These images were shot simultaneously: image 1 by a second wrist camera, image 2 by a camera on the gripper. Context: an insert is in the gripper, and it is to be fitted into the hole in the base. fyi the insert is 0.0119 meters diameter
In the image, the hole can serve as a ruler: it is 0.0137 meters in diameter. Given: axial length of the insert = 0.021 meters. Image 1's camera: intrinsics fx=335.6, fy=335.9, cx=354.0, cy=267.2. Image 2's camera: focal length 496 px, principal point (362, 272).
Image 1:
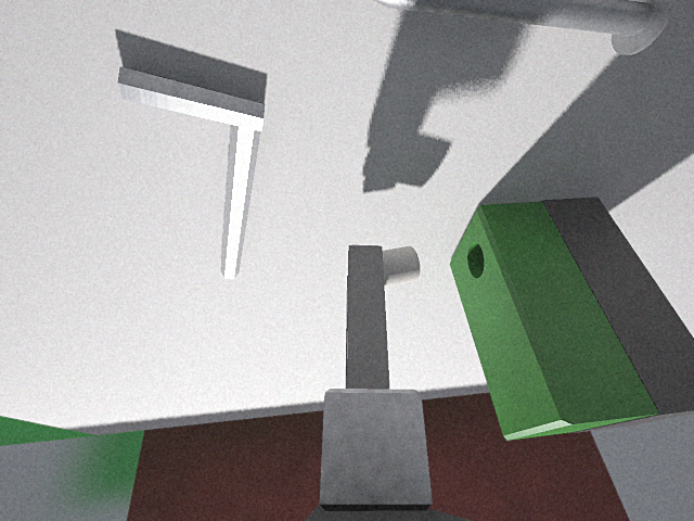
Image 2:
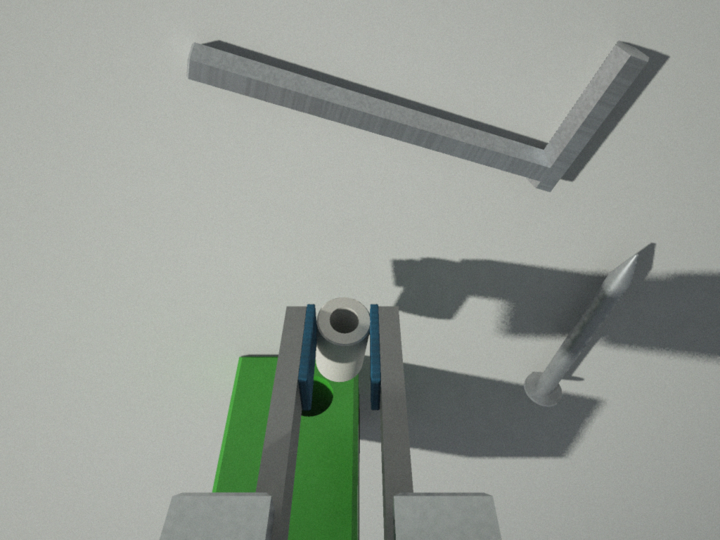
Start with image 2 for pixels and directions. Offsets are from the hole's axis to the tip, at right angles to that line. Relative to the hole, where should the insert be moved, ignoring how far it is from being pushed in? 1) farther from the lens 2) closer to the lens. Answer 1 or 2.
1
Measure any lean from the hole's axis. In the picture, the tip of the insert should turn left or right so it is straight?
right
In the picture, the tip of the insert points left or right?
left
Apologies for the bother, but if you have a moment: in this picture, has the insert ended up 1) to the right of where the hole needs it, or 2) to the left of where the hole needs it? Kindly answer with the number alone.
1
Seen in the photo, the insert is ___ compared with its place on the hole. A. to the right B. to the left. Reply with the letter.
A
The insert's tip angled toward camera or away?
away
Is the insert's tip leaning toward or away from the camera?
It's leaning away from the camera.
